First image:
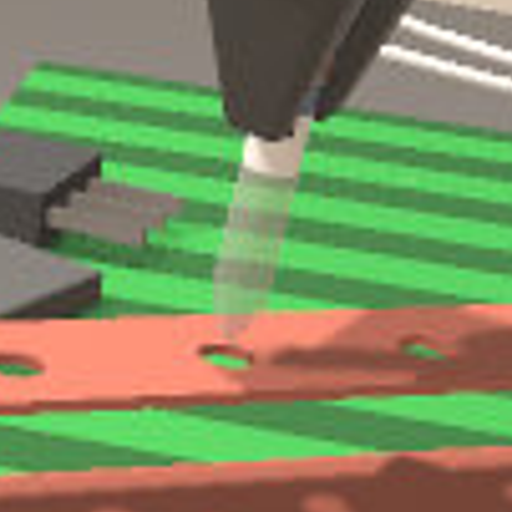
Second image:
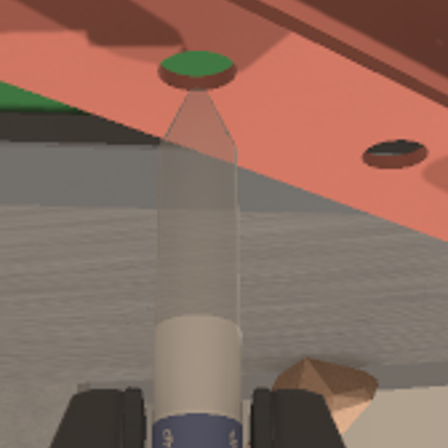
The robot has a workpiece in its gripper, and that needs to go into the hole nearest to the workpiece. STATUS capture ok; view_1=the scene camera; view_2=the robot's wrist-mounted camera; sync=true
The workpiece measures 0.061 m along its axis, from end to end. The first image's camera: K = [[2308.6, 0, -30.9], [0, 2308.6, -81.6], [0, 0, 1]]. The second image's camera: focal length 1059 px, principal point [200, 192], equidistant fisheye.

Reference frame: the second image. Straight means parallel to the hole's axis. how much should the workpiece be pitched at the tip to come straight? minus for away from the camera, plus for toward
+7°
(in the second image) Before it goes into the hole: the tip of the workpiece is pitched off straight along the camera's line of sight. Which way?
Away from the lens
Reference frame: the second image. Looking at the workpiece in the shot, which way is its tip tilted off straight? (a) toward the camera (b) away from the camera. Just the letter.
b
